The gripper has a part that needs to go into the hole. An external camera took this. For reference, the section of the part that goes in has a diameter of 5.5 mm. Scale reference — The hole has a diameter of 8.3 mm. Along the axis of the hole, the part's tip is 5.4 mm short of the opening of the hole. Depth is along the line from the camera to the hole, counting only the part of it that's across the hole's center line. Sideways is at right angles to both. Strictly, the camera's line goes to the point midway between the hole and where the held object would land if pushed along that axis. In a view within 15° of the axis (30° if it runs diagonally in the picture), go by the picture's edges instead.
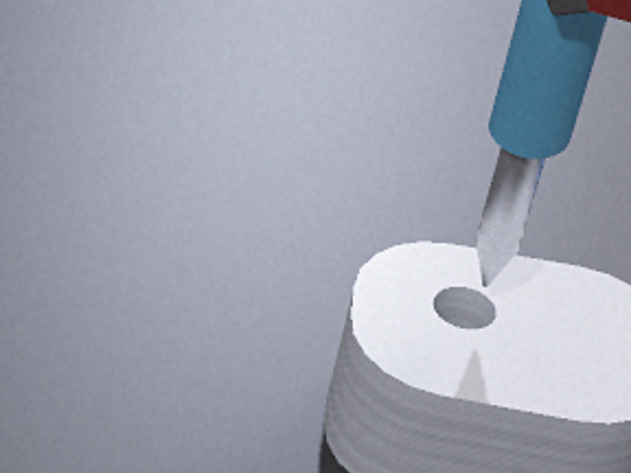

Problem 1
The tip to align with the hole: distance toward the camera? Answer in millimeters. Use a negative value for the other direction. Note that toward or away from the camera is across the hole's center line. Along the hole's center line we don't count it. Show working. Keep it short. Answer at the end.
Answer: Tip at (485, 285), hole at (464, 307)
Gap along the axis ≈ 5.4 mm
Pushed straight in, it lands at (476, 313)
Its miss has a component of 2.4 px toward the camera
Scale that way ≈ 4.97 px/mm
Offset = 2.4 / 4.97 = 0.5 mm
Answer: -0.5
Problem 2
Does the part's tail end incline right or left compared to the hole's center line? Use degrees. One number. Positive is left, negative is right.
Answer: 1
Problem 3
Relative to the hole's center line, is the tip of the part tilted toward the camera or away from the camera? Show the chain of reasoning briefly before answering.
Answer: If it were straight, the part would be seen about 49° from end-on
It's seen about 44° from end-on
Its tail end leans 49 - 44 = 5° toward the camera, so its tip points away from the camera
Answer: away
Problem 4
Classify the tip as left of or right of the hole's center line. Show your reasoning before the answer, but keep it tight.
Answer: Tip at (485, 285), hole at (464, 307)
Gap along the axis ≈ 5.4 mm
Pushed straight in, it lands at (476, 313)
Its miss has a component of 13.3 px right
Scale that way ≈ 7.85 px/mm
Offset = 13.3 / 7.85 = 1.7 mm
Answer: right
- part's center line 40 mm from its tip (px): (548, 65)
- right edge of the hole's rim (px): (495, 316)
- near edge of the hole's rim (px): (458, 327)
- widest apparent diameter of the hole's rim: 65 px
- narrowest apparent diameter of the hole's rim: 41 px
